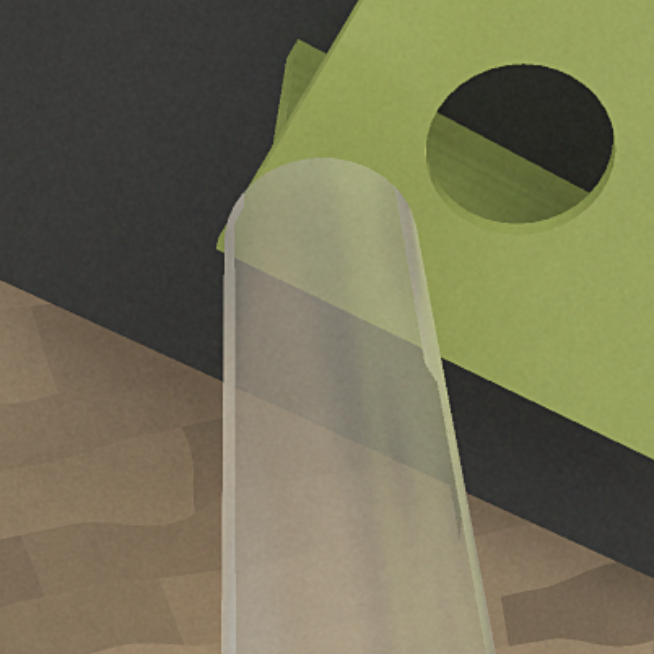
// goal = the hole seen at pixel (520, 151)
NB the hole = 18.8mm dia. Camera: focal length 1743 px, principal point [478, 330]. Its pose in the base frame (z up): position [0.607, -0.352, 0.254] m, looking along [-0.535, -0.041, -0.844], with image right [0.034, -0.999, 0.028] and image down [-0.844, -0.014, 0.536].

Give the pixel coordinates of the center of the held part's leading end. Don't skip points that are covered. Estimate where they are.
[321, 239]
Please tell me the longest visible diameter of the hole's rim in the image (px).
190 px
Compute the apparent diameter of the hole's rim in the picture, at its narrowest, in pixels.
169 px
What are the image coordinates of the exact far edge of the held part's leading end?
[323, 312]
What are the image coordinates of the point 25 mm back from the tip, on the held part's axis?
[334, 388]
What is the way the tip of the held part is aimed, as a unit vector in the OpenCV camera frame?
[-0.12, -0.53, 0.84]
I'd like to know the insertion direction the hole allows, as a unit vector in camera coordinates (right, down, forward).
[-0.03, -0.54, 0.84]
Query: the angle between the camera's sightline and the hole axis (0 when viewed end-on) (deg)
27°
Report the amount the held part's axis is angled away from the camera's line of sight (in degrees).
29°
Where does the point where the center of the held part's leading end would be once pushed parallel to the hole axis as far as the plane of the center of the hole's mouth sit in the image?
[326, 179]
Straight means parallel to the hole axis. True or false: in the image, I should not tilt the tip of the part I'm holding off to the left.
True
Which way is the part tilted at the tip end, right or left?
Left
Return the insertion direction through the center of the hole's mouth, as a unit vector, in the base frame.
[0.00, 0.00, -1.00]
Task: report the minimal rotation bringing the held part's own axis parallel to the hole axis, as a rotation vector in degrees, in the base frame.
[-5, -1, 0]
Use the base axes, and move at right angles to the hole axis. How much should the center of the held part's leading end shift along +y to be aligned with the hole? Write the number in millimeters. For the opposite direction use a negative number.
-19.1
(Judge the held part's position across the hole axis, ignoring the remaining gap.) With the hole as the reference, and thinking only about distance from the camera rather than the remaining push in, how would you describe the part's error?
Further from the camera than the target
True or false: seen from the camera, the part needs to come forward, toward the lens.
True
